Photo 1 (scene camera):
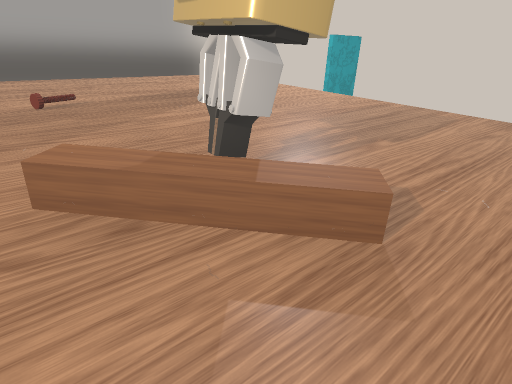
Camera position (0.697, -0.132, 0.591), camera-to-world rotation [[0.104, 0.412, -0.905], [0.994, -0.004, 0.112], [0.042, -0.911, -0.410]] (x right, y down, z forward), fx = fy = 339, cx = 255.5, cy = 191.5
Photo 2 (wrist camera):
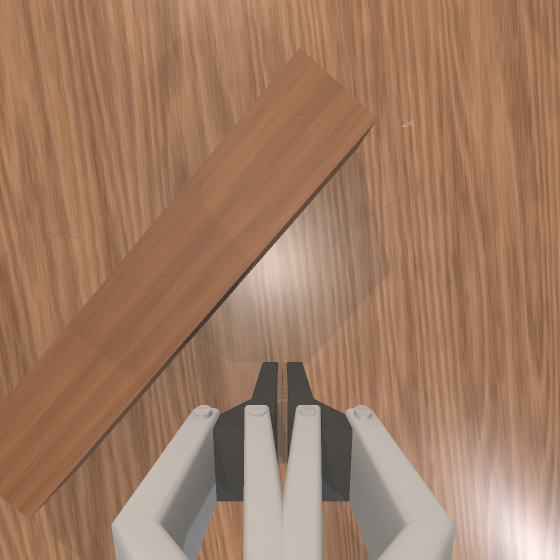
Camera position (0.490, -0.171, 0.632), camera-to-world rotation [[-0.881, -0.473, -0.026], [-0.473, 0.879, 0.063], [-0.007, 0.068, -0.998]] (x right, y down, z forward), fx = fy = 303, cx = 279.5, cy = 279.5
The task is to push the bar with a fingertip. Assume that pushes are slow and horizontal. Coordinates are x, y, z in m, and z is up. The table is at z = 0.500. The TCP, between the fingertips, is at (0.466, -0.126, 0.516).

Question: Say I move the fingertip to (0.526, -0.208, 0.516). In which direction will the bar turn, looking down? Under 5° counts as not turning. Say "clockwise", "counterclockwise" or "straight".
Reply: counterclockwise

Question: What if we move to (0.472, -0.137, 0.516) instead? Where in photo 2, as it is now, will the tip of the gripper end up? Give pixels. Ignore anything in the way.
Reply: (282, 356)

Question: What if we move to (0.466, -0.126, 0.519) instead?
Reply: (282, 392)

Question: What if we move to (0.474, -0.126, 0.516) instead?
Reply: (264, 379)
